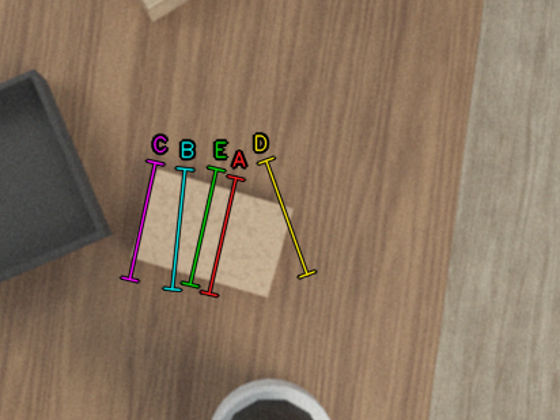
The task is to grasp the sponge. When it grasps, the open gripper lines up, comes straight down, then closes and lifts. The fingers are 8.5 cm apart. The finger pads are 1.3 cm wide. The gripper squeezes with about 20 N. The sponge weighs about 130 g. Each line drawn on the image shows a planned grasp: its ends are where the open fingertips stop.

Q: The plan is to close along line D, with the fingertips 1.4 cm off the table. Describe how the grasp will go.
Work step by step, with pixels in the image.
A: Open fingertips: (266, 160) and (307, 274)
Way in: clear.
The fingers overlap it by 1.3 cm from their tips.
They meet a corner or a slope.
That's too steep for friction to hold.
Answer: It slips out as the fingers close.
